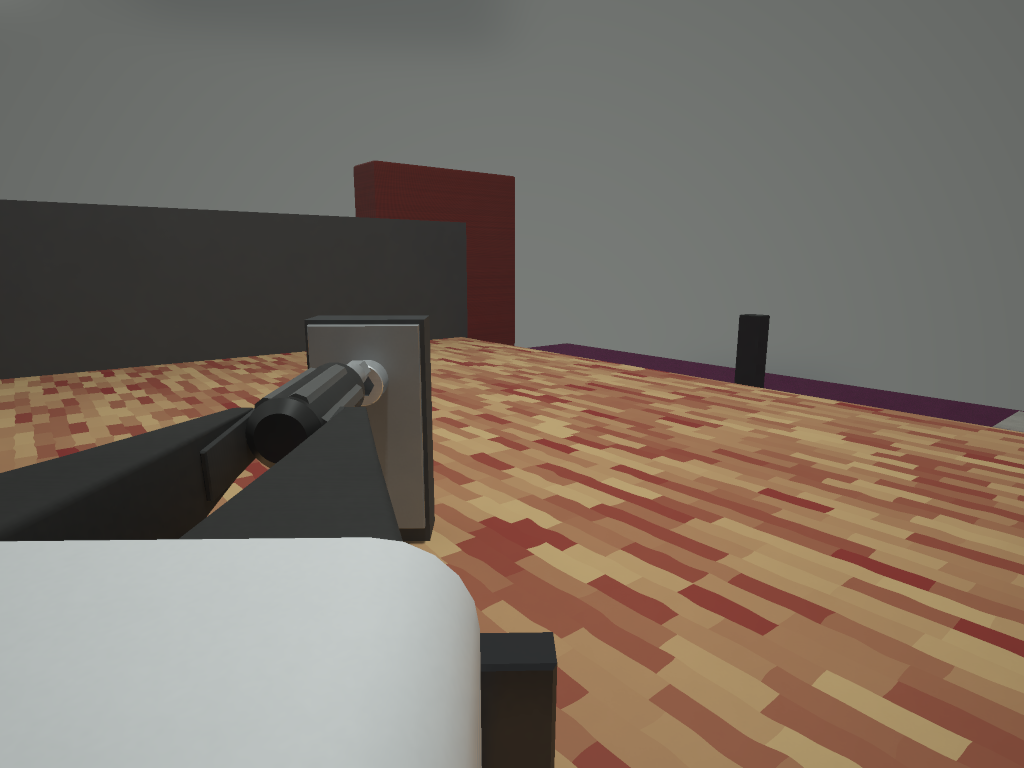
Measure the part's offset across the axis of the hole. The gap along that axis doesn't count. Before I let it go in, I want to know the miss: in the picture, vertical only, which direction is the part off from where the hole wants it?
Up

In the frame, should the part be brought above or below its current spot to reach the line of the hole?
Below

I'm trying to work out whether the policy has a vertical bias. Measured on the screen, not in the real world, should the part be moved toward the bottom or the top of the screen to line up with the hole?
Bottom
